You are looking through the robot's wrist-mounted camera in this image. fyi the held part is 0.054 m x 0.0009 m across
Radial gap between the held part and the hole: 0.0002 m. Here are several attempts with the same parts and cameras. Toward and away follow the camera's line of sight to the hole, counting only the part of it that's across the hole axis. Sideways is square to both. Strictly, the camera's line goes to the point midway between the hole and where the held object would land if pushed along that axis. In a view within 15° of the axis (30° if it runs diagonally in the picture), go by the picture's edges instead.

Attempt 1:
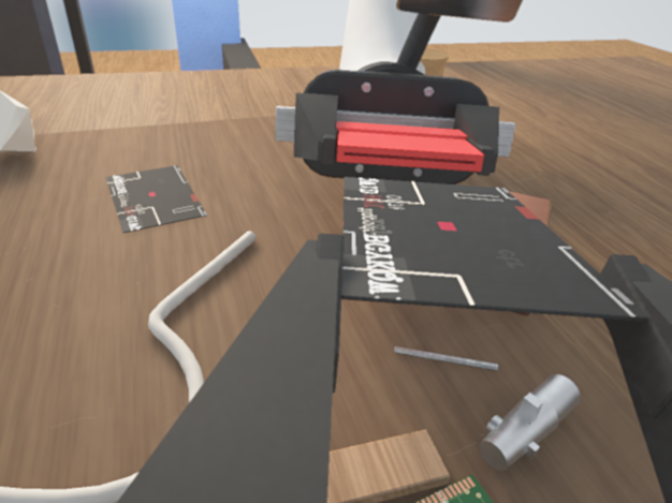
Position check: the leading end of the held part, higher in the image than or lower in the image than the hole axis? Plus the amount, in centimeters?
0.00 cm
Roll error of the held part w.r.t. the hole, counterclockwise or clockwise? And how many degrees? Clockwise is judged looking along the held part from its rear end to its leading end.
0°
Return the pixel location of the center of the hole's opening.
(409, 158)
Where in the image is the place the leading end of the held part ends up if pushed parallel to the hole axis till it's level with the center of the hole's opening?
(409, 158)

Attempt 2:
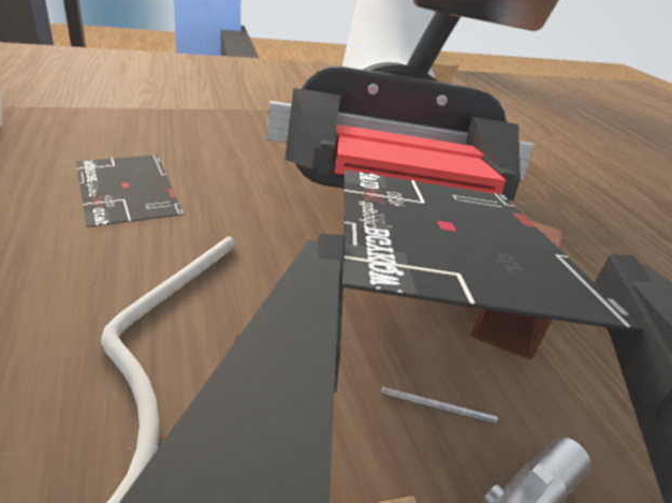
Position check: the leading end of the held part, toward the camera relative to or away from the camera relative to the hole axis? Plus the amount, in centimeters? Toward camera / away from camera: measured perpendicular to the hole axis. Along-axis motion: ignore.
0.00 cm
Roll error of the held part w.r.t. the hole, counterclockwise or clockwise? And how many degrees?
0°
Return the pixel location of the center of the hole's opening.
(419, 176)
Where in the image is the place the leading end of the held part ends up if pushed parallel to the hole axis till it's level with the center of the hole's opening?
(419, 176)

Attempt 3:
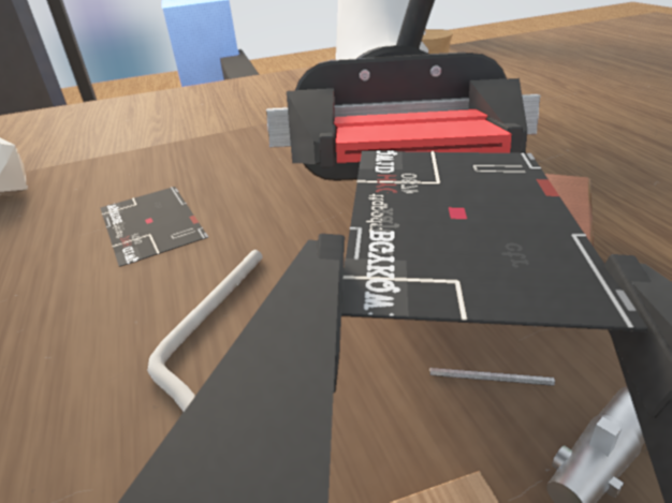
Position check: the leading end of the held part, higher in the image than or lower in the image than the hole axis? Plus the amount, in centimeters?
higher, 0.07 cm
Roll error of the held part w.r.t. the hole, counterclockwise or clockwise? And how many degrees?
clockwise, 2°
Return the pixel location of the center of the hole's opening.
(422, 148)
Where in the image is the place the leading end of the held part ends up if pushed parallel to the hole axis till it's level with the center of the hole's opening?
(438, 146)

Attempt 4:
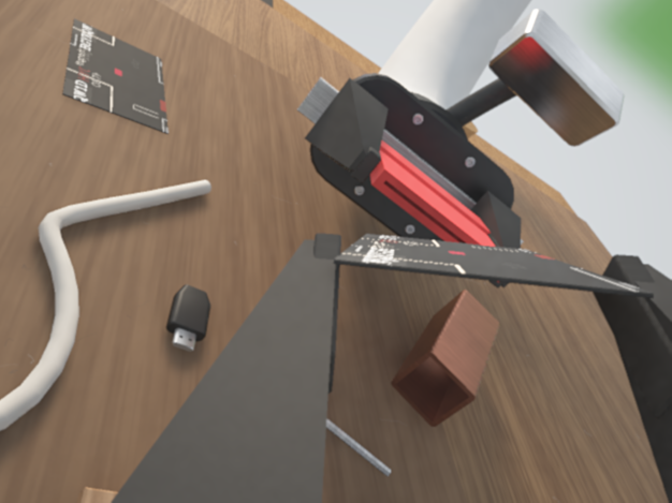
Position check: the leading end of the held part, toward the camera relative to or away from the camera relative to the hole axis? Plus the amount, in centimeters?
away, 0.24 cm
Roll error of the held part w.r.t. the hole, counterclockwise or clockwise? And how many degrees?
counterclockwise, 34°
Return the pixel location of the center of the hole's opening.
(444, 228)
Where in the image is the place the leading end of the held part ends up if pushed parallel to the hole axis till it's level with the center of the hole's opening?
(441, 236)
